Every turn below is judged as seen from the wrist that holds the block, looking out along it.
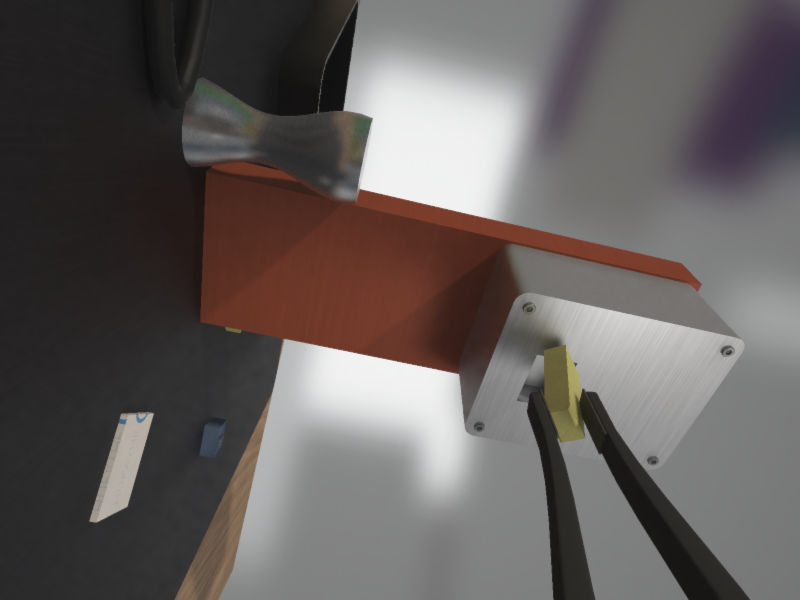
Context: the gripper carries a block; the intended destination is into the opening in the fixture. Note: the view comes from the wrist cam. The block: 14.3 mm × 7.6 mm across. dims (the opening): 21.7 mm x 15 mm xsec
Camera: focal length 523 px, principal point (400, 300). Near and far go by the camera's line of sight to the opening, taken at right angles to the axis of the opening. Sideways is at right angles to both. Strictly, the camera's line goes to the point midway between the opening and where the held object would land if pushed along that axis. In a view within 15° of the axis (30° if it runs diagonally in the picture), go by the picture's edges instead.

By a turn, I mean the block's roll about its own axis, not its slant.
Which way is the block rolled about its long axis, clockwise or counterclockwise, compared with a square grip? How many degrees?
Counterclockwise, 28°
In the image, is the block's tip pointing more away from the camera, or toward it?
Away
